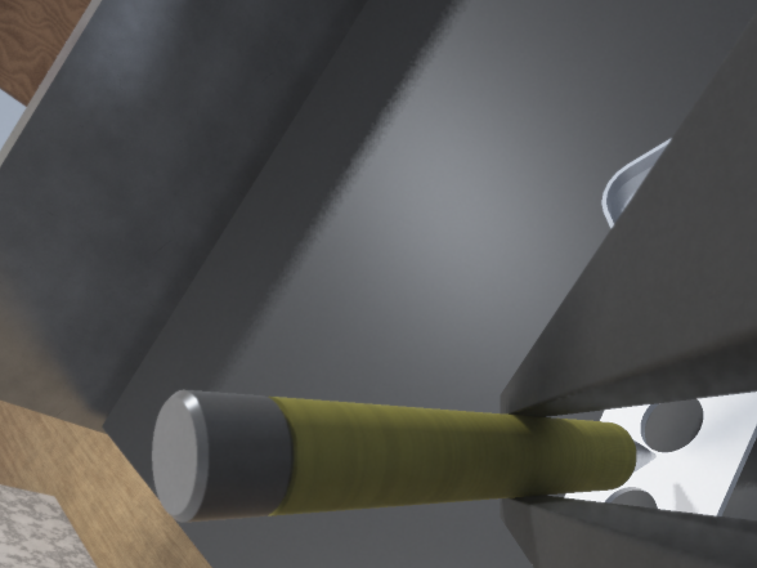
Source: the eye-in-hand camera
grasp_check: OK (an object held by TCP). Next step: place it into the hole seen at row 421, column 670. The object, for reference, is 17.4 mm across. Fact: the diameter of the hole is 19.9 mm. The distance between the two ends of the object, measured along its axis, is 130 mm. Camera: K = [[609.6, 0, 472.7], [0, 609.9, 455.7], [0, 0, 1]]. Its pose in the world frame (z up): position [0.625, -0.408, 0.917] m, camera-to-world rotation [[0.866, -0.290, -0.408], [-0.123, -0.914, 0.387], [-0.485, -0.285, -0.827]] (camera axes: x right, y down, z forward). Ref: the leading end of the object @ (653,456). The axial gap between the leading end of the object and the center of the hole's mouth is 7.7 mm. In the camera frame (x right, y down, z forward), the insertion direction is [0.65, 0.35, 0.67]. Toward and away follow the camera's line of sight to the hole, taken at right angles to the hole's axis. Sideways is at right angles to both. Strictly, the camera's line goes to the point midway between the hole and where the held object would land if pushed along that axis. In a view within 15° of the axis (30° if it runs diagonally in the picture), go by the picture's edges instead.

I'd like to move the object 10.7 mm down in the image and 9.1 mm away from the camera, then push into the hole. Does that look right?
Not yet. That move goes the wrong way. Tilt the object's rear end 16° up in the image and 13° away from the camera, pivoting on its leading end. Move the object 10.7 mm up in the image and 9.1 mm away from the camera. Then push it straight in.

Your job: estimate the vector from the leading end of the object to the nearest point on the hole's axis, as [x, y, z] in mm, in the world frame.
[4.6, 13.2, -1.1]

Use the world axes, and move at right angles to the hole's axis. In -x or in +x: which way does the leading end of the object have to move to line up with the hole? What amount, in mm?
+x, 4.6 mm

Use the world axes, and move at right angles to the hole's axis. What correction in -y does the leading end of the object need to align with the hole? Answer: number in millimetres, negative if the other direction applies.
-13.2

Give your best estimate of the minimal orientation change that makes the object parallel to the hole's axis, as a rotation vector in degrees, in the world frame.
[-19, 7, -5]

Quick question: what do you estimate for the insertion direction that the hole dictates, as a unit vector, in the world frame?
[0.19, -0.15, -0.97]
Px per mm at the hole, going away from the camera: 2.8
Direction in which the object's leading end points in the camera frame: [0.69, 0.00, 0.72]
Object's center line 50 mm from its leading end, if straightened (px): (553,378)
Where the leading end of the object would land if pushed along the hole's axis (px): (665,465)
